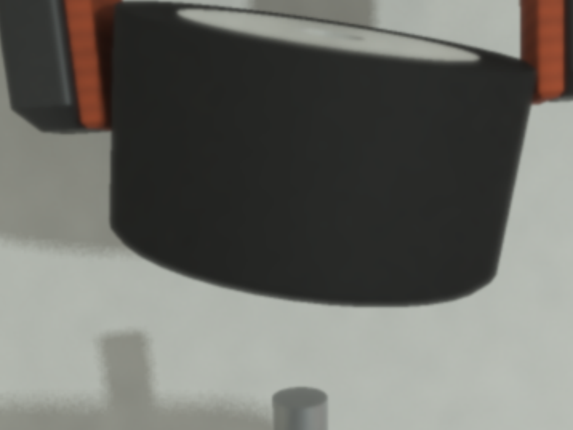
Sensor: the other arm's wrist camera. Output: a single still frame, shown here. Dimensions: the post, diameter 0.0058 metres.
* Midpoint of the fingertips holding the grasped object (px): (324, 115)
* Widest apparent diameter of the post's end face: 55 px
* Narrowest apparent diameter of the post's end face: 21 px
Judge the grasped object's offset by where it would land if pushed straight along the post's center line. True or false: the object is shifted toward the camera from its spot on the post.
False
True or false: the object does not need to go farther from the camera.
True
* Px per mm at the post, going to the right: 9.6
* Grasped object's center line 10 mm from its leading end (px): (317, 142)
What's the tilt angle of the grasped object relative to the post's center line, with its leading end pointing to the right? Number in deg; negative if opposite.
-8.0
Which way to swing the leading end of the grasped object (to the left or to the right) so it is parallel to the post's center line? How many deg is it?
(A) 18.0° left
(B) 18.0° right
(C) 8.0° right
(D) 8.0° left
C
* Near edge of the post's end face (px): (300, 408)
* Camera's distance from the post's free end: 11.0 cm
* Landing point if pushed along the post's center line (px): (309, 389)
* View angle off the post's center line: 67.4°
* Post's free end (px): (299, 397)
